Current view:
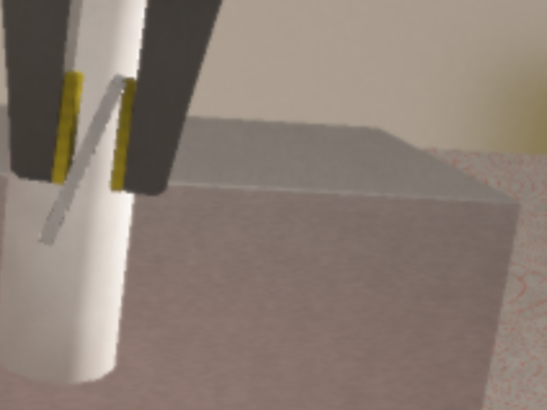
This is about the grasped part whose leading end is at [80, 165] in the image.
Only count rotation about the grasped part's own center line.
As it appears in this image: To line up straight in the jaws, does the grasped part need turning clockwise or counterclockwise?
counterclockwise

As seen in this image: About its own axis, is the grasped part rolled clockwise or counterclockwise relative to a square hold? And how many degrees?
clockwise, 18°

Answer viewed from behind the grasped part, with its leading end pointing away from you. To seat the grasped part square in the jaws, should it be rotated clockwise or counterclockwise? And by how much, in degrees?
clockwise, 18°
